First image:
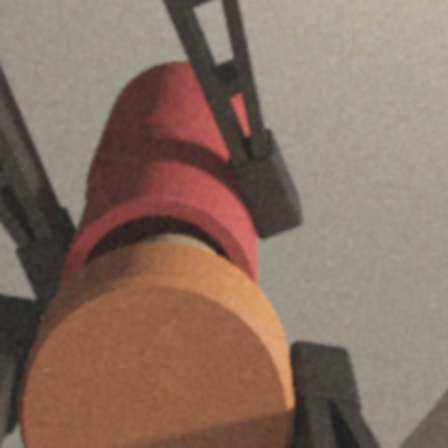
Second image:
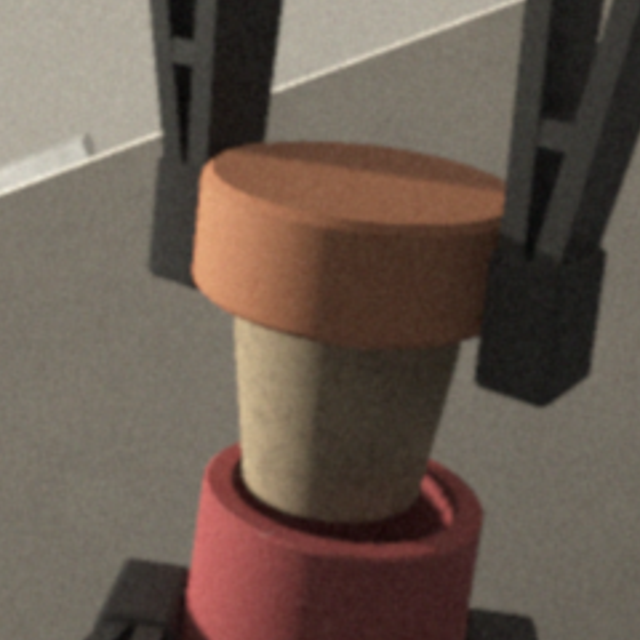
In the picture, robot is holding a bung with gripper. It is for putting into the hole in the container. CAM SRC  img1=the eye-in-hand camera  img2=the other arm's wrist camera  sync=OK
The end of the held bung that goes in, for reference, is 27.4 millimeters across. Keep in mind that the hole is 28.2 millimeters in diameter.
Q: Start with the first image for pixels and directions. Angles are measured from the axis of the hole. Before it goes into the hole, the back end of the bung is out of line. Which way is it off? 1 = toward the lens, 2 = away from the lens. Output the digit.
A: 1
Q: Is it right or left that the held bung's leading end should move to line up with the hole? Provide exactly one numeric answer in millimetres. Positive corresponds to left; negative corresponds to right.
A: 2.0
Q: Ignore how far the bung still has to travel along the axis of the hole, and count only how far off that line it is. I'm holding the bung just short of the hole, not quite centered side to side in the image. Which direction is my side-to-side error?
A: Rightward.
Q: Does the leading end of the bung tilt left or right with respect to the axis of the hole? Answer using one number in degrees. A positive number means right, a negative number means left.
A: 0
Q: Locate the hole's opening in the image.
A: (158, 293)
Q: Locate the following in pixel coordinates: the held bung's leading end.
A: (169, 296)
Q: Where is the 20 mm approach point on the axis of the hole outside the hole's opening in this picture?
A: (149, 356)
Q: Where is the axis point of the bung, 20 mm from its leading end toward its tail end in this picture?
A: (162, 352)
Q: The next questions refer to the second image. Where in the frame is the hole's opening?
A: (344, 487)
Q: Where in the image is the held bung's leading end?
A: (332, 475)
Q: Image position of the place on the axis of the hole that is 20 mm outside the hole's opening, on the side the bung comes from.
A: (368, 330)
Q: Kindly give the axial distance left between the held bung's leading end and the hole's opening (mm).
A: 0.8
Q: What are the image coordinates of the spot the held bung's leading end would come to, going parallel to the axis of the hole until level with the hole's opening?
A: (331, 482)
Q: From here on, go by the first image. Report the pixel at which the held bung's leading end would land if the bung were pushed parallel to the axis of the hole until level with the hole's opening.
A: (170, 294)
